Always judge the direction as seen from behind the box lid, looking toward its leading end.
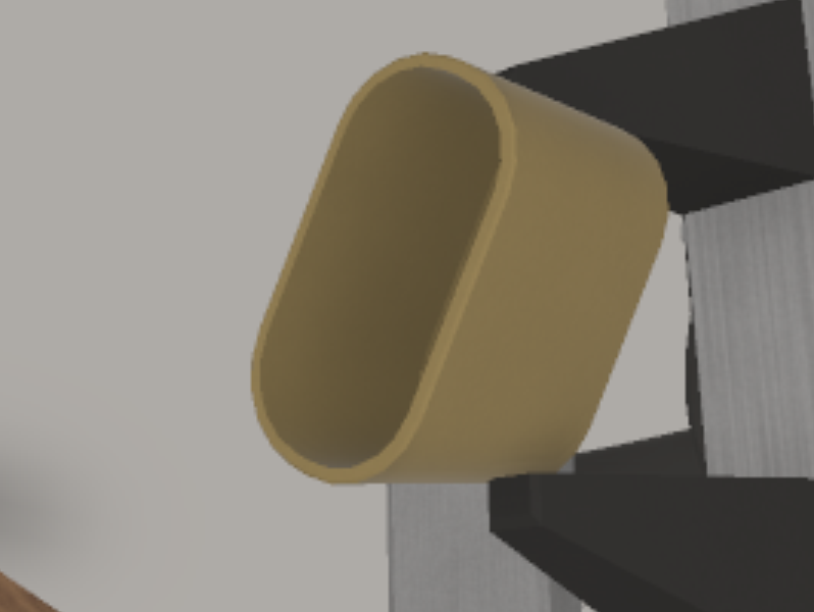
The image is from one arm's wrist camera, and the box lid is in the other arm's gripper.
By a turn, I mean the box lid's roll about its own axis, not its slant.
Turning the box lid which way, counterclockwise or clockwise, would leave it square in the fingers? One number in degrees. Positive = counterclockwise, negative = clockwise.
-30
